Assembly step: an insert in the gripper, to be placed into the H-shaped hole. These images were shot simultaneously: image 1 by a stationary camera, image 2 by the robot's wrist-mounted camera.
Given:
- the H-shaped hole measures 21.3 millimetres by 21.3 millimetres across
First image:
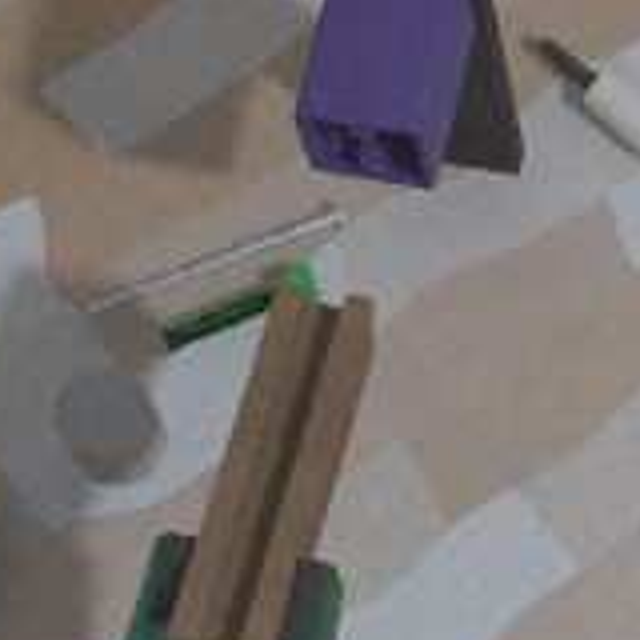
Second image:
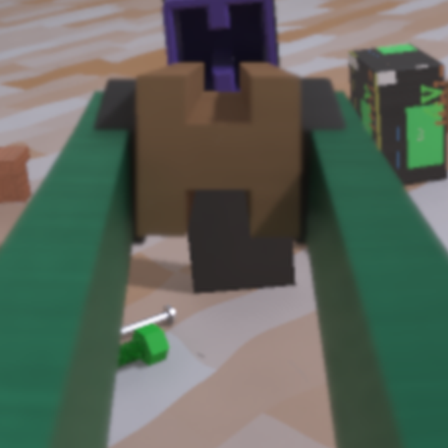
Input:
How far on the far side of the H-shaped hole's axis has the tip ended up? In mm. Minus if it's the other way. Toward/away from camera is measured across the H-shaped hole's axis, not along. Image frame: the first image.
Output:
5.2
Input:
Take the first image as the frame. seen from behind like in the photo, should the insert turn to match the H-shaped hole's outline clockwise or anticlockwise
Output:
anticlockwise
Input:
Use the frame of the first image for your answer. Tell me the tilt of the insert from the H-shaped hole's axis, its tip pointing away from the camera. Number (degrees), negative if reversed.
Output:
11
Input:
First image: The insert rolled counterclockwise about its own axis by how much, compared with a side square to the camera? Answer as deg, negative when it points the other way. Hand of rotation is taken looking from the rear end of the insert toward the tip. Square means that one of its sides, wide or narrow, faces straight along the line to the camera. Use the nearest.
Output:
10
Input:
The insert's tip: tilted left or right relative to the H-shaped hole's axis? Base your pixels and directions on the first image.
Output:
Right
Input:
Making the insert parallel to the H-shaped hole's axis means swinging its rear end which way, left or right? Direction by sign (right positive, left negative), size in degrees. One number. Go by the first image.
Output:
2
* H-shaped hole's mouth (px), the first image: (365, 152)
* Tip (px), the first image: (327, 315)
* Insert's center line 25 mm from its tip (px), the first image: (295, 421)
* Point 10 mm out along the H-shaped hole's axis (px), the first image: (353, 197)
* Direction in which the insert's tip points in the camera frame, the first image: [0.16, -0.83, 0.53]
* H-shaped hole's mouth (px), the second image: (221, 50)
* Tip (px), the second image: (221, 109)
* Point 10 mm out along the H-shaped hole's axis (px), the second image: (221, 59)
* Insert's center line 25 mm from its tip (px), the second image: (221, 119)
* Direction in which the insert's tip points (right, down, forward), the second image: [0.02, 0.01, 1.00]
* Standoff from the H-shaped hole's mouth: 33.4 mm
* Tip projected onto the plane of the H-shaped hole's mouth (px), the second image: (221, 72)
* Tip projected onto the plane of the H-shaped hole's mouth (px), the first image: (366, 163)
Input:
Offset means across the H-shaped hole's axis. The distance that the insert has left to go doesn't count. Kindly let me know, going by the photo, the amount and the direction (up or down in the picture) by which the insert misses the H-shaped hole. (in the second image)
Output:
Down, 5.2 mm
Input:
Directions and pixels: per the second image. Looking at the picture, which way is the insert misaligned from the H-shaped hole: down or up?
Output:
Down
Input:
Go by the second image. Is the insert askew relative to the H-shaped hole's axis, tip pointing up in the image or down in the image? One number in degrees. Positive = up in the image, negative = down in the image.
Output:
-11
